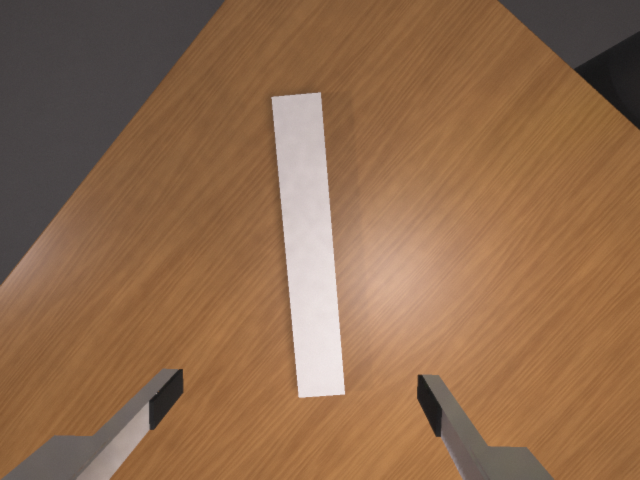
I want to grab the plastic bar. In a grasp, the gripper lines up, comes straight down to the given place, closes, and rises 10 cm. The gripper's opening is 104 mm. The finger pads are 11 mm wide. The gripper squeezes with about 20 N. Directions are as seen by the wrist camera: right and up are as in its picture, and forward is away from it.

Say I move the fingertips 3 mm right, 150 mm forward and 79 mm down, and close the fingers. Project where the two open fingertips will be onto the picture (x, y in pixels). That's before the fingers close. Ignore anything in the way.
(253, 403) and (373, 406)

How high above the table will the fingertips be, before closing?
8 mm

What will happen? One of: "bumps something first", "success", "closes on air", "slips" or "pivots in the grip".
closes on air

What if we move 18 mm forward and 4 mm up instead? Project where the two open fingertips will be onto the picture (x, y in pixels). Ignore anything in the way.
(197, 358) and (407, 363)

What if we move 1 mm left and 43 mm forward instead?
(210, 350) and (394, 354)
